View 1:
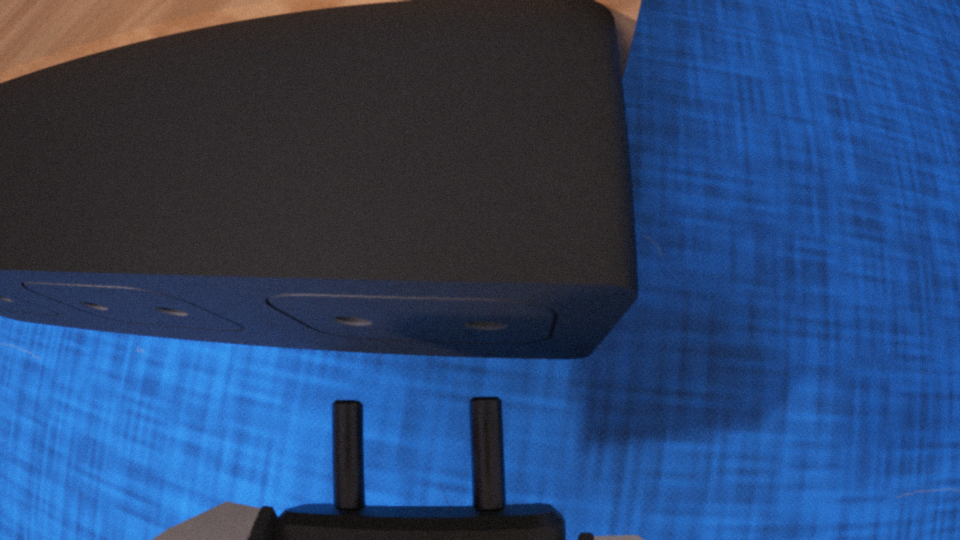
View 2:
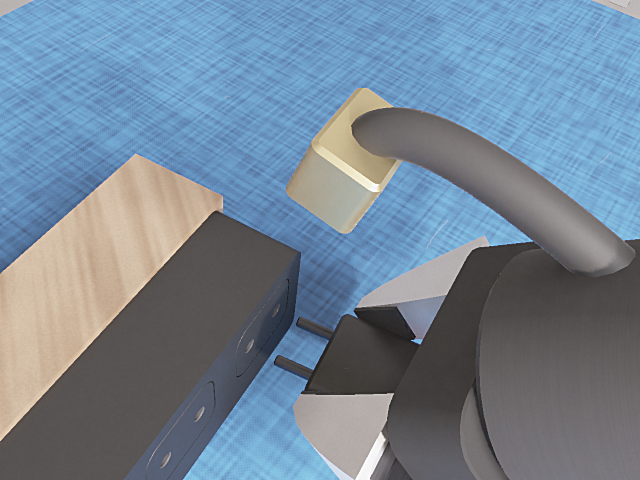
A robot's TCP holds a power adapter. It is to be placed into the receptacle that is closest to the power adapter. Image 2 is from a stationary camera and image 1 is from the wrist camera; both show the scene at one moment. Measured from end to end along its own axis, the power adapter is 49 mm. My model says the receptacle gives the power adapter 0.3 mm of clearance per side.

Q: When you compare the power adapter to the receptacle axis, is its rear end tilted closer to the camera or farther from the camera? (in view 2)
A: Farther

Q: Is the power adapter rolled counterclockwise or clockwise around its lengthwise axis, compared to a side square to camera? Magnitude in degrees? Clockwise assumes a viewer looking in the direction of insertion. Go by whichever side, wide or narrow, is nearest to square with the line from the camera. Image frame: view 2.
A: Clockwise, 29.5°

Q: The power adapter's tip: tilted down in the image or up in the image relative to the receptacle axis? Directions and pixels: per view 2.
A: Down

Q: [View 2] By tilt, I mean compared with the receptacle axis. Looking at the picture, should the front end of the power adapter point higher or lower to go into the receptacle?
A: higher
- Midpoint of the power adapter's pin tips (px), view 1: (414, 399)
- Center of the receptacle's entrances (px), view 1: (417, 323)
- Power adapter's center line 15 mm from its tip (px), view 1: (417, 510)
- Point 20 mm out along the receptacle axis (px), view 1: (408, 469)
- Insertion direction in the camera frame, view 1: [0.04, -0.96, 0.29]
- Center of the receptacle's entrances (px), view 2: (263, 327)
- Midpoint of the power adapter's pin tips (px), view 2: (287, 339)
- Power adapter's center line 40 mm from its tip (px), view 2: (385, 383)
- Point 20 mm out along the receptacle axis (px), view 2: (308, 352)
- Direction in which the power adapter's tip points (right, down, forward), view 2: [-0.91, -0.37, 0.20]
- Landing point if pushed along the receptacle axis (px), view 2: (263, 327)
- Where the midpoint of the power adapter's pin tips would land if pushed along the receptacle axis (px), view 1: (419, 324)

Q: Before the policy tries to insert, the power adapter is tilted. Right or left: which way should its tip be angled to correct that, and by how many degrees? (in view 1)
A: Right, 4.4 degrees

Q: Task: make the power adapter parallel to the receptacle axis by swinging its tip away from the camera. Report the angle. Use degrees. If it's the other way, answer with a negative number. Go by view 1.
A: -1.3
